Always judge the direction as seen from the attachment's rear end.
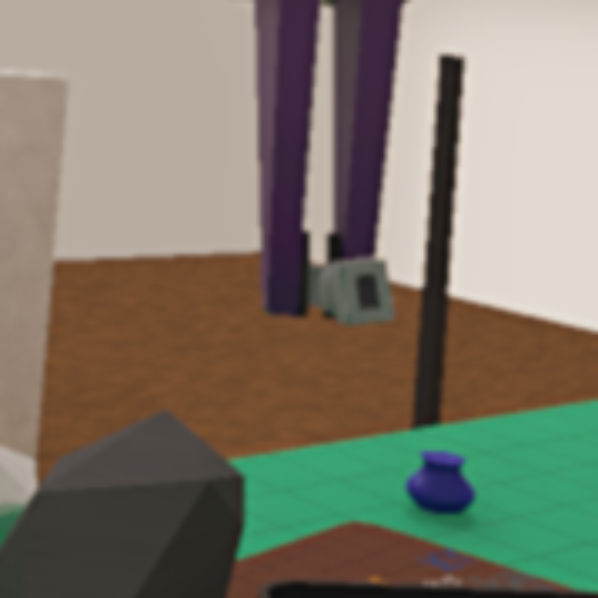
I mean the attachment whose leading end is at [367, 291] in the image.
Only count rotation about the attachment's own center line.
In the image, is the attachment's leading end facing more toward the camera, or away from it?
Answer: Toward
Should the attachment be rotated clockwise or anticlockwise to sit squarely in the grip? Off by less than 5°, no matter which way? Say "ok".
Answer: Anticlockwise
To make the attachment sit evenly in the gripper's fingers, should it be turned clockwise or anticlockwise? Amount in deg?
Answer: Anticlockwise, 11°
